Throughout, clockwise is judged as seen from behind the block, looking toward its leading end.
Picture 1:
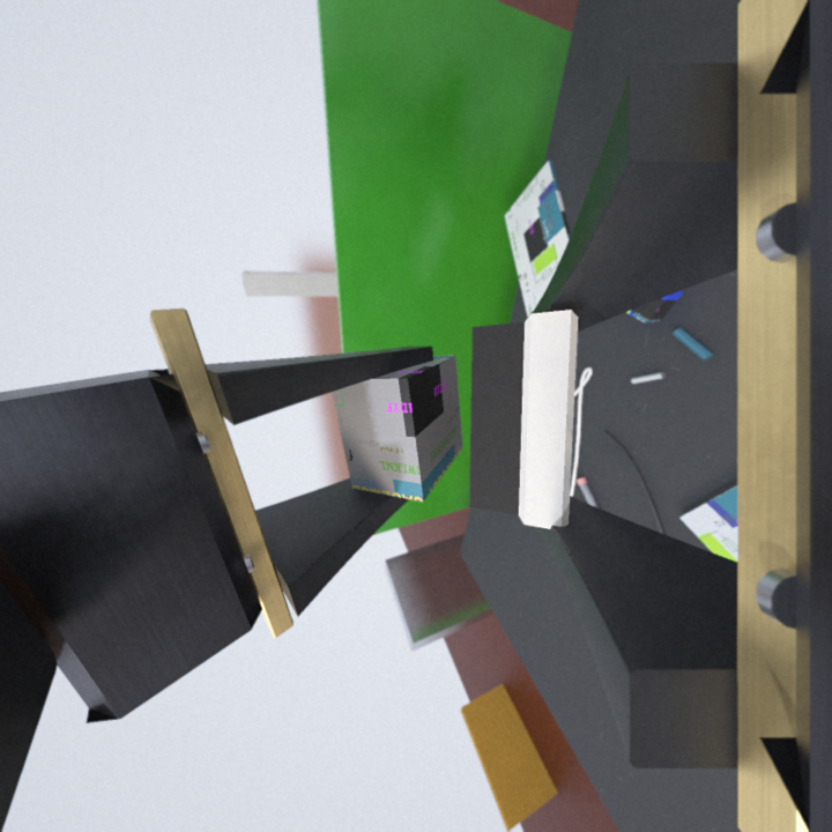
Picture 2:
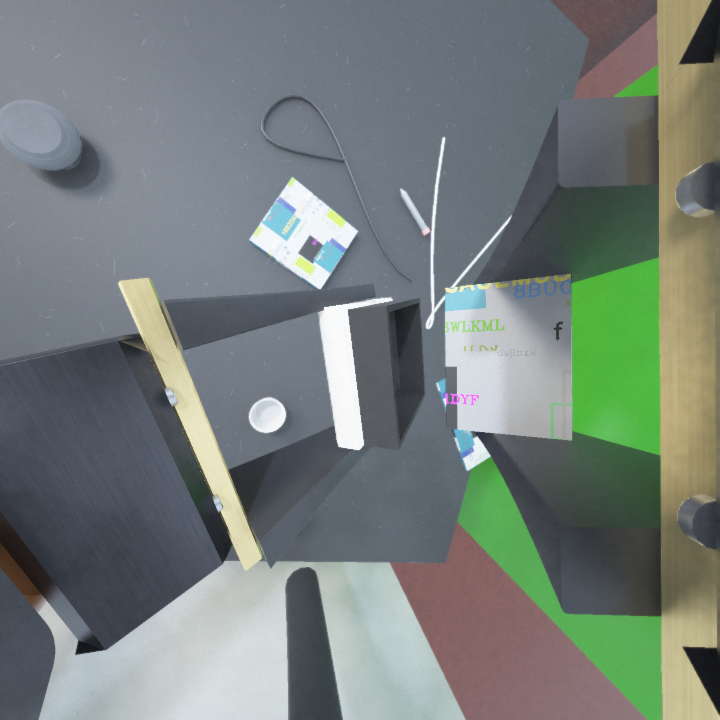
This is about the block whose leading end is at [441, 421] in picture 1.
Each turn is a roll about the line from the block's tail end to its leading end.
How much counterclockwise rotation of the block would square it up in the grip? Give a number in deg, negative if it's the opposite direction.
0
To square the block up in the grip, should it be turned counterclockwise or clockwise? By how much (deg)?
0°
